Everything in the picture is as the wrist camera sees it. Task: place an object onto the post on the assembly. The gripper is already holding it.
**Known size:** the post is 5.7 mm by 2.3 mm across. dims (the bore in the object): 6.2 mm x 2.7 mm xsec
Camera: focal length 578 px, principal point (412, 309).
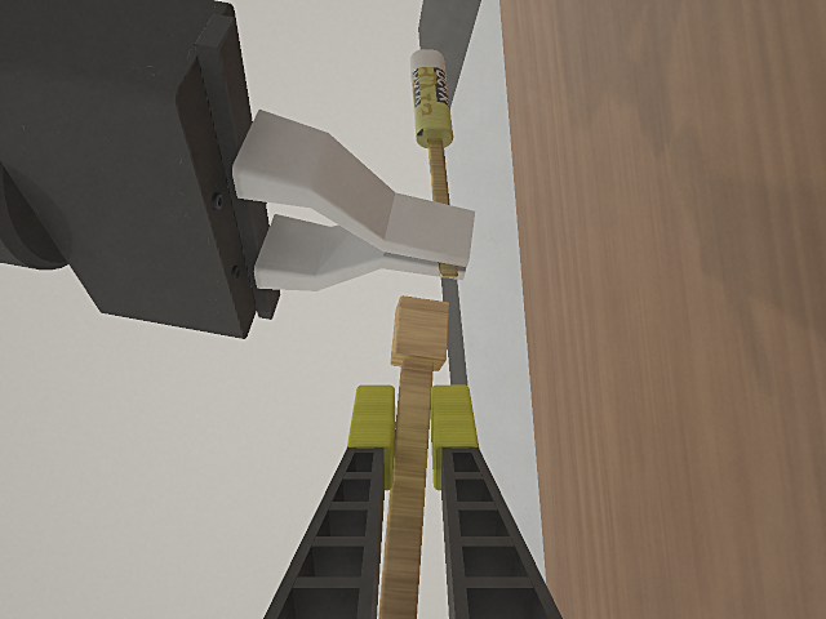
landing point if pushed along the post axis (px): (419, 273)

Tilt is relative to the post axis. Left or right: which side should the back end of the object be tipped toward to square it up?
Right

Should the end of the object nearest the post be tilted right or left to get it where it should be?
left

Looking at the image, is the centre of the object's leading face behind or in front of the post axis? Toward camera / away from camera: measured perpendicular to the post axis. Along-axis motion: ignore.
in front

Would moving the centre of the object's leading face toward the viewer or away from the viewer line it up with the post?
away

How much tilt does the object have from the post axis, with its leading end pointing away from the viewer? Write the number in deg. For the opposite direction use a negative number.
-7

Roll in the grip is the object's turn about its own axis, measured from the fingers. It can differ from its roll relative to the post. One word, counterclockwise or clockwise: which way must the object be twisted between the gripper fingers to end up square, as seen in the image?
counterclockwise

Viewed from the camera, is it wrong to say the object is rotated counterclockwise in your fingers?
Yes

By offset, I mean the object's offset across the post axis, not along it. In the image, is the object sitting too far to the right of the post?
No
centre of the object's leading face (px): (422, 306)
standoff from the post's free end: 11.7 mm

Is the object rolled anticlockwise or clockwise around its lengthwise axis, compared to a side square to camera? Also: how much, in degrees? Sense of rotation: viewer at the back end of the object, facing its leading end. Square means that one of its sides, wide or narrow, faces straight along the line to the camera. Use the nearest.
clockwise, 9 deg
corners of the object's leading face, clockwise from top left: (400, 294), (450, 301), (442, 316), (395, 310)
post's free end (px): (449, 277)
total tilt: 11 deg
